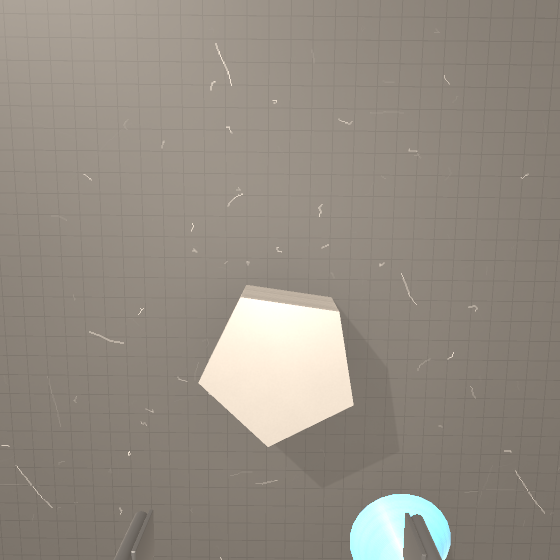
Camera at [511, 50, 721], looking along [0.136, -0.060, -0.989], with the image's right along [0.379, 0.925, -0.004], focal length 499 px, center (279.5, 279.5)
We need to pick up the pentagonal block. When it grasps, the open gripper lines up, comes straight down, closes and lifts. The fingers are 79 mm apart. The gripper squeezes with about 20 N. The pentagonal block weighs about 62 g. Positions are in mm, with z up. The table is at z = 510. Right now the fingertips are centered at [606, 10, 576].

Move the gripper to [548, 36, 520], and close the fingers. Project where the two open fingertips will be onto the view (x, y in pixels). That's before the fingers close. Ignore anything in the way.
[190, 301] and [382, 303]

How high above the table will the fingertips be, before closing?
10 mm

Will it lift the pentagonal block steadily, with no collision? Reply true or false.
true

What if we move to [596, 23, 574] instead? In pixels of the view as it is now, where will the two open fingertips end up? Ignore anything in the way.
[181, 487] and [430, 490]

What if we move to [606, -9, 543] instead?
[131, 492] and [336, 494]

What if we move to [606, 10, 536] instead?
[179, 465] and [379, 467]

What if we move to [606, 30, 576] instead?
[211, 509] and [463, 512]
